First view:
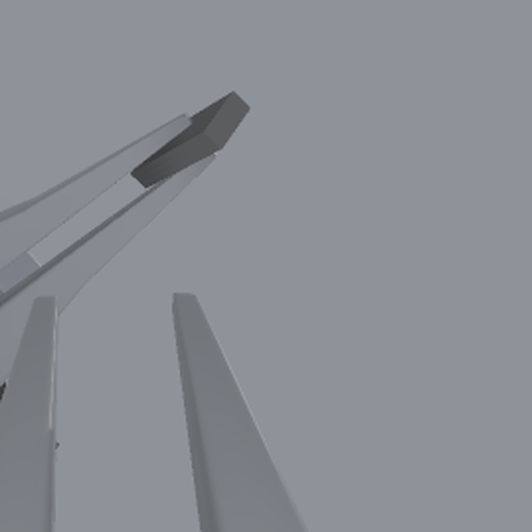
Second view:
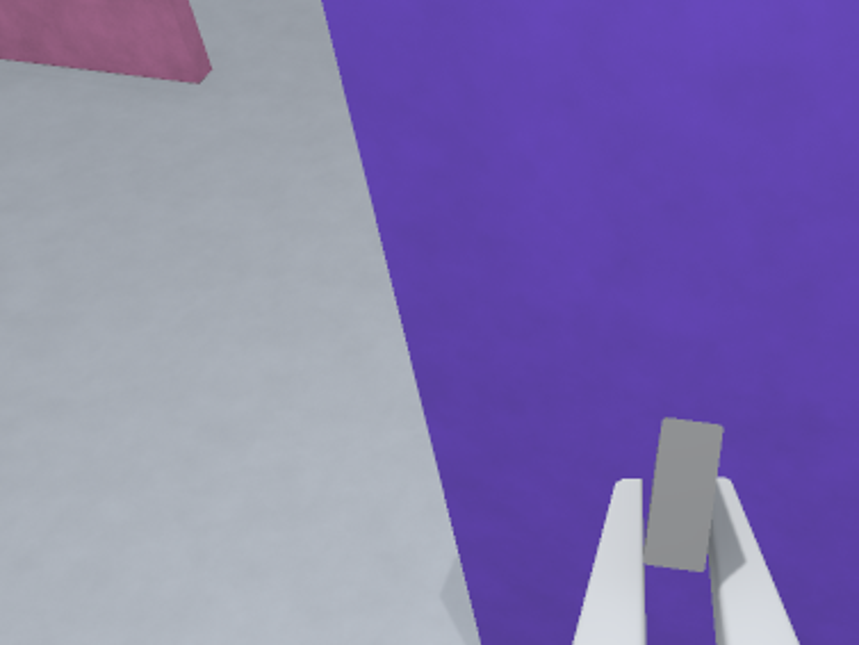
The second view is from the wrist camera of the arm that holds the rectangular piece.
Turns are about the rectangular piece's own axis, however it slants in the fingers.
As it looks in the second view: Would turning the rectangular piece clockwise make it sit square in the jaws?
No

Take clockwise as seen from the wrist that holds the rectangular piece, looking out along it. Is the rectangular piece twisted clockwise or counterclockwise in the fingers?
Clockwise

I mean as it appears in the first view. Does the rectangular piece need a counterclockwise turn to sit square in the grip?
No
